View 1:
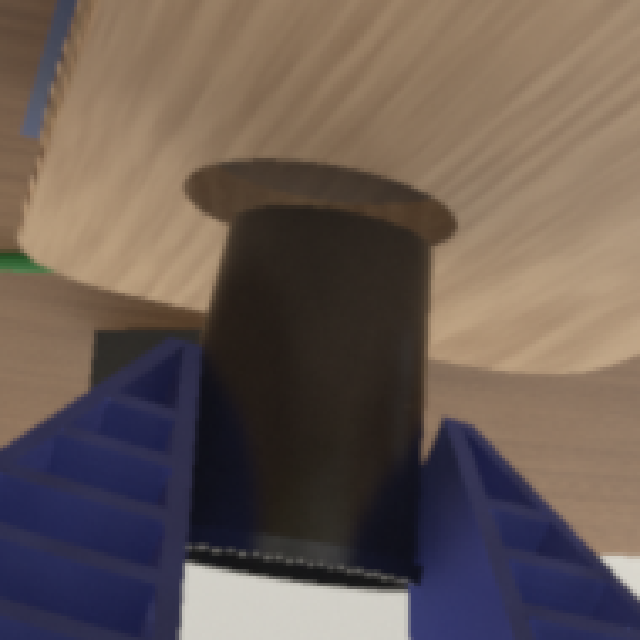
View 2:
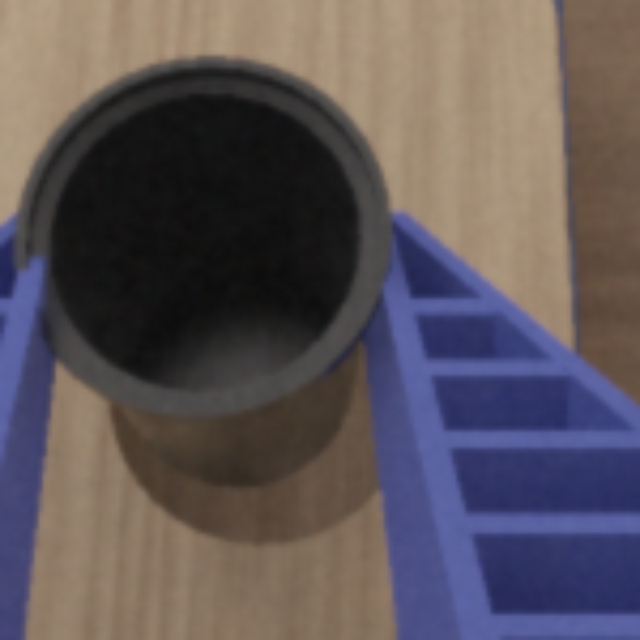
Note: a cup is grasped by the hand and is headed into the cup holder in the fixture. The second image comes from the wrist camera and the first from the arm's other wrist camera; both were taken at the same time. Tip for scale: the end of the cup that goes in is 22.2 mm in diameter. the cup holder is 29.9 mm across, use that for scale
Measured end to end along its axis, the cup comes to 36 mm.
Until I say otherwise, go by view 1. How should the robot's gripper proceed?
It's lined up and straight, so slide it straight in.
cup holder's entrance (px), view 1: [319, 210]
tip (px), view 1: [330, 240]
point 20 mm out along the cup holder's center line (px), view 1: [291, 390]
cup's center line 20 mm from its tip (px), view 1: [303, 421]
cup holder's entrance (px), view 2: [261, 384]
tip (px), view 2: [240, 369]
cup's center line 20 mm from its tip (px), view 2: [220, 295]
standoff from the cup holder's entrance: 2.9 mm
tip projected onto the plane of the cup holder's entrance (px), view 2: [243, 378]
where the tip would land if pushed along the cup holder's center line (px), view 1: [334, 214]
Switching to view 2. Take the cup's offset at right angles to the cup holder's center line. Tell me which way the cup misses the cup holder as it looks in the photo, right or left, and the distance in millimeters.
Left, 1.6 millimeters
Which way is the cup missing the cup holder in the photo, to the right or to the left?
It's missing it to the left.
